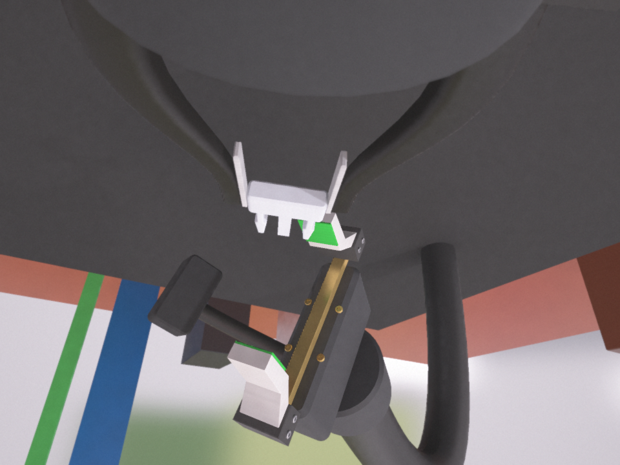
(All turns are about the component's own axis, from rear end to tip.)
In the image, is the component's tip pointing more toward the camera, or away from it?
away

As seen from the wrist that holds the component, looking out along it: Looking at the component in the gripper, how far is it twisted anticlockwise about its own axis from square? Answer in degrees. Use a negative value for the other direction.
-4

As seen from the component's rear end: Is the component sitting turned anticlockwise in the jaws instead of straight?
no

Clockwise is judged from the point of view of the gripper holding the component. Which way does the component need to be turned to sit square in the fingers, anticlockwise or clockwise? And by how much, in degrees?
anticlockwise, 4°

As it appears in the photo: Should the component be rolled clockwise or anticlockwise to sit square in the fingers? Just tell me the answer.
anticlockwise
